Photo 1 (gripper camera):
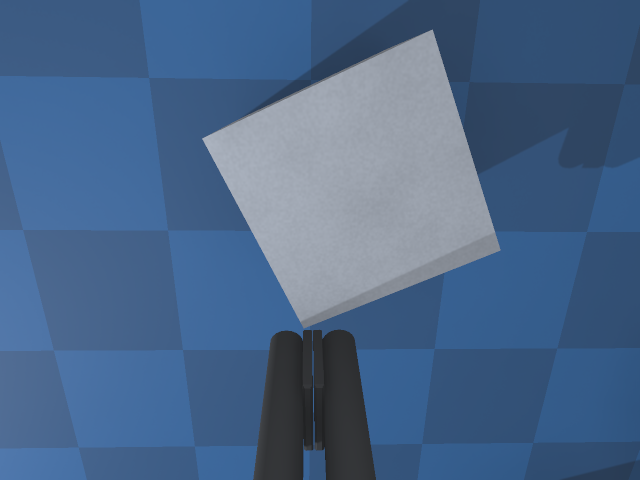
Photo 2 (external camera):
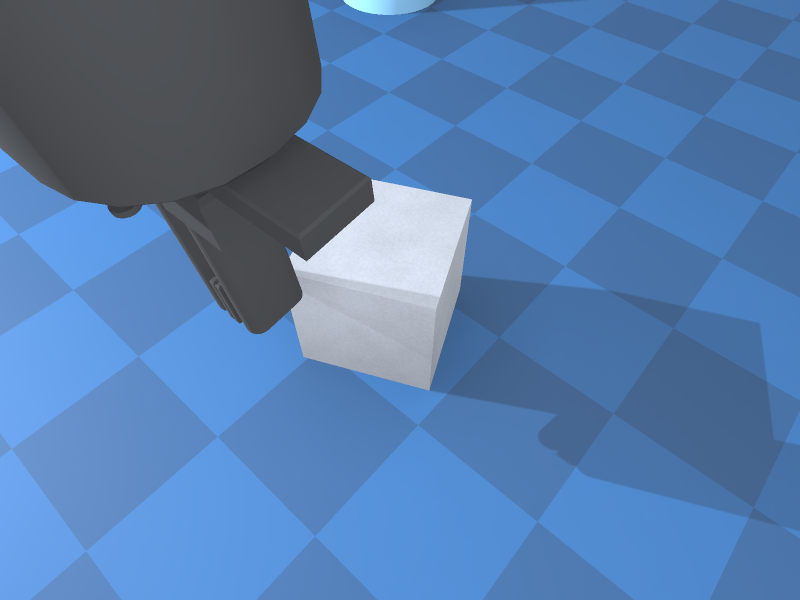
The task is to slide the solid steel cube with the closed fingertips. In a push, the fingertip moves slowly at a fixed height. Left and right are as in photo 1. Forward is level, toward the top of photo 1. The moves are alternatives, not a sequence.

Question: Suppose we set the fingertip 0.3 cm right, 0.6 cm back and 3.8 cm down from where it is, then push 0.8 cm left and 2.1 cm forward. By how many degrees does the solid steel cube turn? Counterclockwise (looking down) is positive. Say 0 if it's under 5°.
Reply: -18

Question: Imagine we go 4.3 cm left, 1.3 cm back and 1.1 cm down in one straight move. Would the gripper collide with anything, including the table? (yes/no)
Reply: no

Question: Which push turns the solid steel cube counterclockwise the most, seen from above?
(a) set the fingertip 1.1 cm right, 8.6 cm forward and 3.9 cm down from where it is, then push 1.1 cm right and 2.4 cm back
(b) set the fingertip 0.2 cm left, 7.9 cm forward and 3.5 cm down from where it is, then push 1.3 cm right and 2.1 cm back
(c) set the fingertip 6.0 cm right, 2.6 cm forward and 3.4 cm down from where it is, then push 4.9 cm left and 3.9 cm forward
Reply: (c)

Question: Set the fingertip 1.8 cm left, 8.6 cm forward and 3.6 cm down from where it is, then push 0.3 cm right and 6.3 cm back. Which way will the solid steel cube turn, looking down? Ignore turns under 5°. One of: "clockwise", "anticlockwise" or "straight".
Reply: anticlockwise

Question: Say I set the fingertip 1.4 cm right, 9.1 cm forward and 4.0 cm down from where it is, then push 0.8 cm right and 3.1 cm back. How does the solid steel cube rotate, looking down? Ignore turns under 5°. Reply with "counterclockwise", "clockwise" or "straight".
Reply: clockwise

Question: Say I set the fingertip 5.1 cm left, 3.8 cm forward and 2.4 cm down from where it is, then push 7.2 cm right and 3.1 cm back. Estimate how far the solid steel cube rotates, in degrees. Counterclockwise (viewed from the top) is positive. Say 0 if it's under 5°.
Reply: 37

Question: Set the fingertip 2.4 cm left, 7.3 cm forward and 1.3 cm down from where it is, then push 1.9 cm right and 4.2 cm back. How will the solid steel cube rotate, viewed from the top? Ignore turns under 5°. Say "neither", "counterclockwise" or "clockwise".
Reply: counterclockwise

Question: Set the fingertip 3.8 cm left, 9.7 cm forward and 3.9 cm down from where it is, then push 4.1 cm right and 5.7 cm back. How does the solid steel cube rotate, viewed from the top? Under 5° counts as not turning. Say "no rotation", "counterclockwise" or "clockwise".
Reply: counterclockwise

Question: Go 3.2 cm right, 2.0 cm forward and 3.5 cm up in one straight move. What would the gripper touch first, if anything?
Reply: Nothing
